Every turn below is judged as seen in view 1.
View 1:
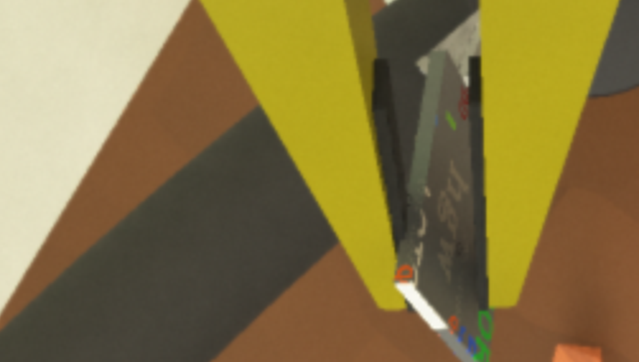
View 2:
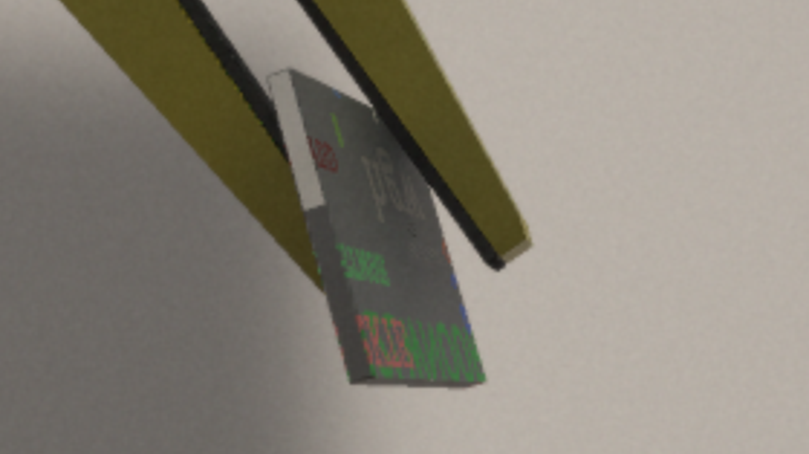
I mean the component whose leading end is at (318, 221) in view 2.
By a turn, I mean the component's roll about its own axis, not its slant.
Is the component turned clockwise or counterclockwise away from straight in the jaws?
Counterclockwise
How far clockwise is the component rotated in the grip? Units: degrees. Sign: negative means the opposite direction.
-19
